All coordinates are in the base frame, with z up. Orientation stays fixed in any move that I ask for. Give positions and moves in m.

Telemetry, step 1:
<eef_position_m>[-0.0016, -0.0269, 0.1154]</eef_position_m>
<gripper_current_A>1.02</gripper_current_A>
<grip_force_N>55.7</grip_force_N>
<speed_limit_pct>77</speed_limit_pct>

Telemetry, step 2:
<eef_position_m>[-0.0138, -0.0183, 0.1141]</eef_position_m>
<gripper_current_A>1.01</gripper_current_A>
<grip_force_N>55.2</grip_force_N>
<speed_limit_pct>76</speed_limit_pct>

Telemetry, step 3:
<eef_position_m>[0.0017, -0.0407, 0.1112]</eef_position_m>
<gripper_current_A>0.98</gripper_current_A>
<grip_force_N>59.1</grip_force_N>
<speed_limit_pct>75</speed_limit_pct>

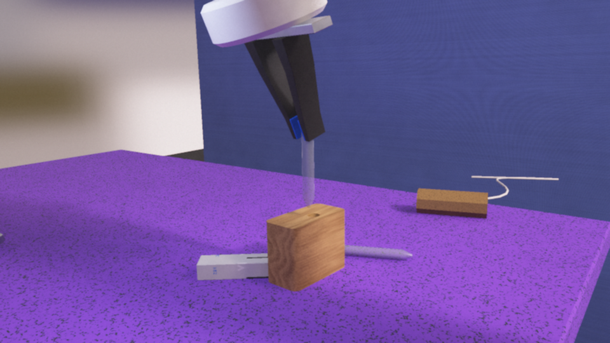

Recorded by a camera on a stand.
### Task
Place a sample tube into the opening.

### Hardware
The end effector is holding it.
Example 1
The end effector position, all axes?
[0.0017, -0.0407, 0.1112]
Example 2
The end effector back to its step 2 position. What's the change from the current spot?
[-0.0155, 0.0224, 0.0029]
